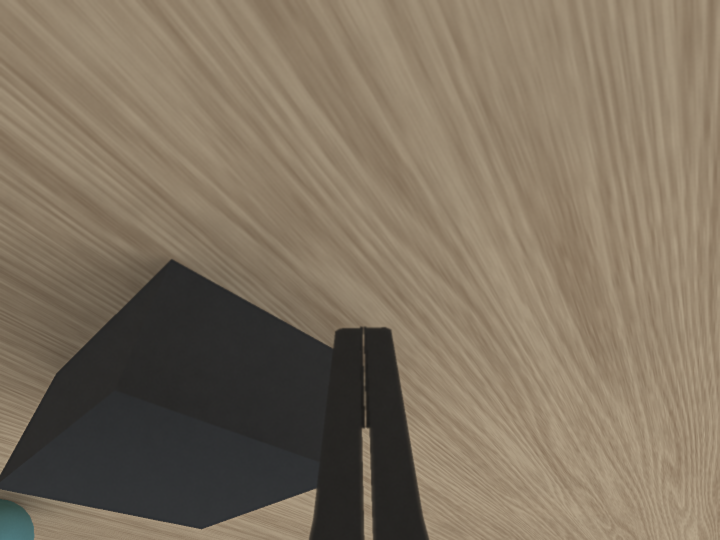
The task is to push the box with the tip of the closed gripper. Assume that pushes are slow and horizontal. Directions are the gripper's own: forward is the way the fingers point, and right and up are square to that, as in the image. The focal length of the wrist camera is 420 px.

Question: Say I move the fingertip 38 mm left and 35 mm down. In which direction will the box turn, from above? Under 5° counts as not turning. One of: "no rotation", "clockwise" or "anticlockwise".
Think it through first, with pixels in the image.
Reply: The push goes from [363, 333] to [242, 402].
In the image, it goes mostly left.
The center of mass is at [189, 418]. Projected to the push's height, it's at [184, 435].
The push's line passes through the center of mass.
Pushing left, through the center of mass, slides it with almost no turn.
Answer: no rotation
